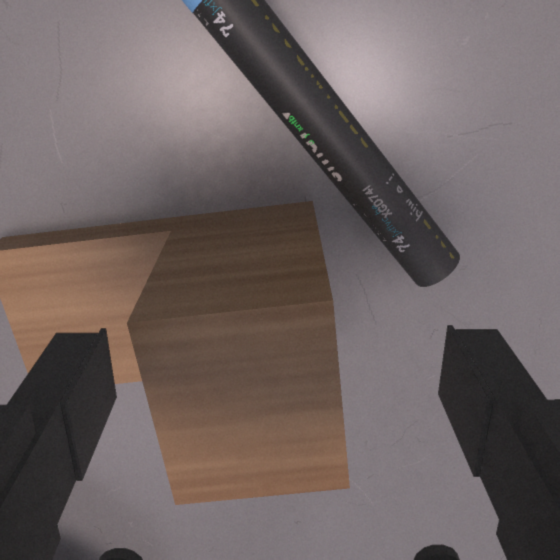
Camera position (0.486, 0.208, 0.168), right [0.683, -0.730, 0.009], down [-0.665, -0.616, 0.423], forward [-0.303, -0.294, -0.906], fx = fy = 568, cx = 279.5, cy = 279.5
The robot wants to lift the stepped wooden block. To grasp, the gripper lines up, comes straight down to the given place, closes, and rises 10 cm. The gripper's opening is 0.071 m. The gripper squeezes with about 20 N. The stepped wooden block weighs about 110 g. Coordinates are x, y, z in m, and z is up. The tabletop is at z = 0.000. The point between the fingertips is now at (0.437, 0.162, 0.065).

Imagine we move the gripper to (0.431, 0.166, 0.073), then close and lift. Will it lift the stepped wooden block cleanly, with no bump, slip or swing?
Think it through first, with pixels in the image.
Open fingertips: (67, 391) and (416, 387)
Their height above the table: 0.073 m
Way in: clear.
Between the pads: nothing. They close 0.005 m short of it.
Answer: No

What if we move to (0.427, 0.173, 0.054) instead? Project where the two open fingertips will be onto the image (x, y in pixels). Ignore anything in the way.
(59, 336) and (364, 334)

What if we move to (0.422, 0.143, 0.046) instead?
(154, 399) and (424, 397)

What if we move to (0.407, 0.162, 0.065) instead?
(35, 443) and (342, 440)

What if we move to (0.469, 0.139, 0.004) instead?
(286, 232) and (517, 230)

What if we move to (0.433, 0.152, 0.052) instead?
(147, 367) and (439, 365)

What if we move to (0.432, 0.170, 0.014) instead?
(124, 263) and (364, 261)

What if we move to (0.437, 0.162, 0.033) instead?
(143, 296) and (409, 293)
